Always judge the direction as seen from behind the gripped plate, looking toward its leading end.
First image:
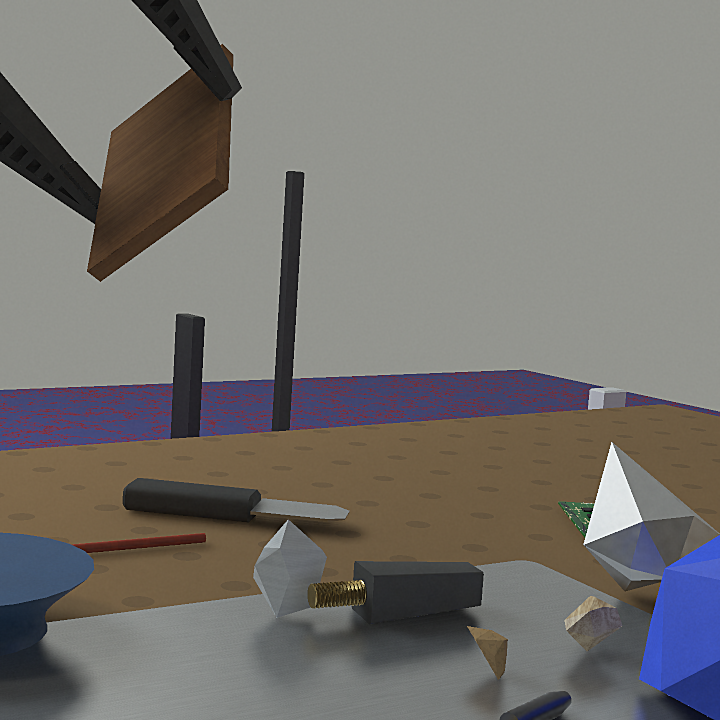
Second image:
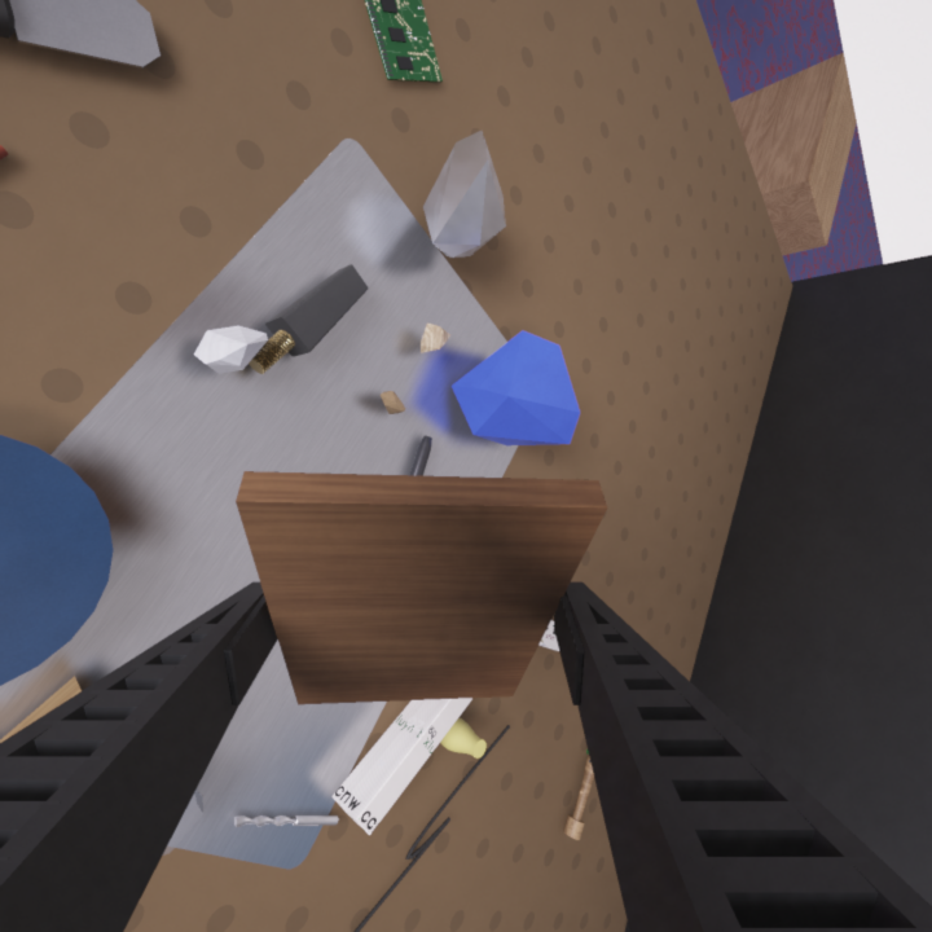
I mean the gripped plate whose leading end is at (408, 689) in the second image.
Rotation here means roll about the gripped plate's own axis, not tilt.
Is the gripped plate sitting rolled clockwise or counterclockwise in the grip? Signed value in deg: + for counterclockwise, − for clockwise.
+5
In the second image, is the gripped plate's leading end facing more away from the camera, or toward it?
Away
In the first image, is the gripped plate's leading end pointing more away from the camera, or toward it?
Toward
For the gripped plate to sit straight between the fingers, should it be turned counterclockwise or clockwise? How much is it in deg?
5° clockwise
